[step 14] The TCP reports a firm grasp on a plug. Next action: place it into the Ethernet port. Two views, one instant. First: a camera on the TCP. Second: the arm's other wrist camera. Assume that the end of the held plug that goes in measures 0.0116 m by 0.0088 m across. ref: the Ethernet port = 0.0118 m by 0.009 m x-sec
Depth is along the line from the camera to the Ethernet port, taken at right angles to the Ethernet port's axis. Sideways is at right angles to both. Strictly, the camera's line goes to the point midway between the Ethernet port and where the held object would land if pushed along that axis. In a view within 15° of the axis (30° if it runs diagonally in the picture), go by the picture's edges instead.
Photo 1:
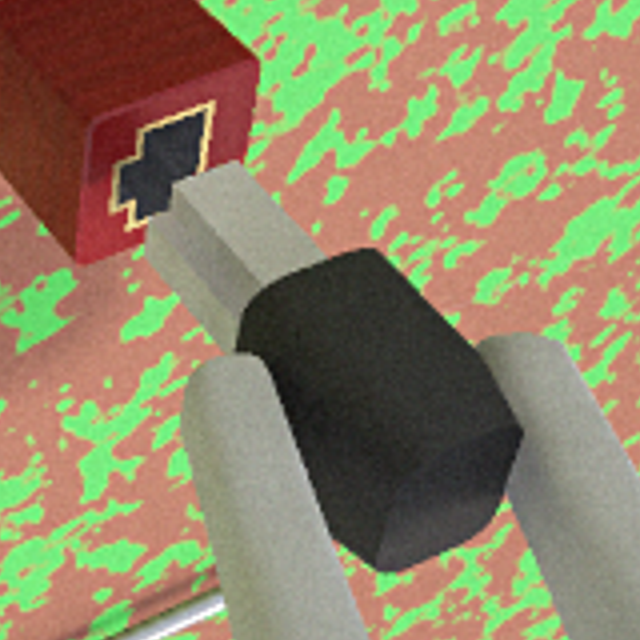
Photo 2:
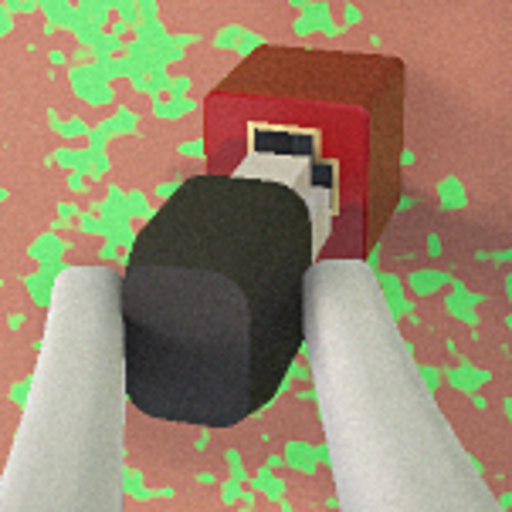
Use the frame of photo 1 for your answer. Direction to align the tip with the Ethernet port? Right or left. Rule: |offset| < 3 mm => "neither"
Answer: neither
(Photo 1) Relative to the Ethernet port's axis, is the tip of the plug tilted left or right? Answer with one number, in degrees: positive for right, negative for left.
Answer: 2
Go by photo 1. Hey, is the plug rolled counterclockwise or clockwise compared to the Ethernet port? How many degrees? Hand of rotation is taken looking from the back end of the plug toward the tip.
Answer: 0 deg
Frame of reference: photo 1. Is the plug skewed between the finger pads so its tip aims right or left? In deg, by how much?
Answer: Left, 20 deg
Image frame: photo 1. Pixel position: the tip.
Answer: [196, 215]
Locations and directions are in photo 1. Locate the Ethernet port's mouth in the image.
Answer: [169, 166]
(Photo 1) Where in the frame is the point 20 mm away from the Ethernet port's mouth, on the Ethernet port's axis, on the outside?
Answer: [308, 312]
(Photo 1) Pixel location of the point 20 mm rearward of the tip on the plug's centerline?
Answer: [337, 374]
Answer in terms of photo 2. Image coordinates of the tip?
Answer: [280, 204]
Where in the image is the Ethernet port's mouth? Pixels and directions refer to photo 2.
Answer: [283, 181]
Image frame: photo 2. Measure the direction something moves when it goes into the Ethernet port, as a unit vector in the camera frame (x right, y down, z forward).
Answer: [0.36, -0.28, 0.89]
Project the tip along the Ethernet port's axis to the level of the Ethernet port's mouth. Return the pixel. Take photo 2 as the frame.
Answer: [296, 182]
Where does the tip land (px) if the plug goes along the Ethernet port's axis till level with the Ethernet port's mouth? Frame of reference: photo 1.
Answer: [155, 171]
